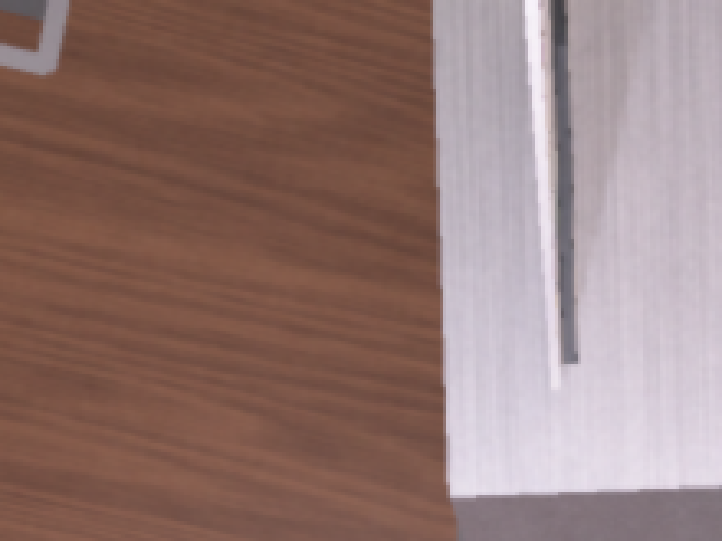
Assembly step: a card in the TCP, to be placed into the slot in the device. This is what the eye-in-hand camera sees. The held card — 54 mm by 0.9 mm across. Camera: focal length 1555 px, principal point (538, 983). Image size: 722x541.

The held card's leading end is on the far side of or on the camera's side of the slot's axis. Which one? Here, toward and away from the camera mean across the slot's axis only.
camera's side
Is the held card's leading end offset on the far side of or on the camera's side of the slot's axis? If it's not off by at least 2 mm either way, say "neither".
camera's side
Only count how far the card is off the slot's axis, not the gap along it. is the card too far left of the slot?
yes
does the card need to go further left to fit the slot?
no
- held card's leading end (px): (548, 150)
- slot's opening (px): (563, 123)
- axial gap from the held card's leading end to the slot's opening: 0.003 m
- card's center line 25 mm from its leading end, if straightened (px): (542, 28)
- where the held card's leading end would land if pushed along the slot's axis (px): (549, 161)
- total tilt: 0°
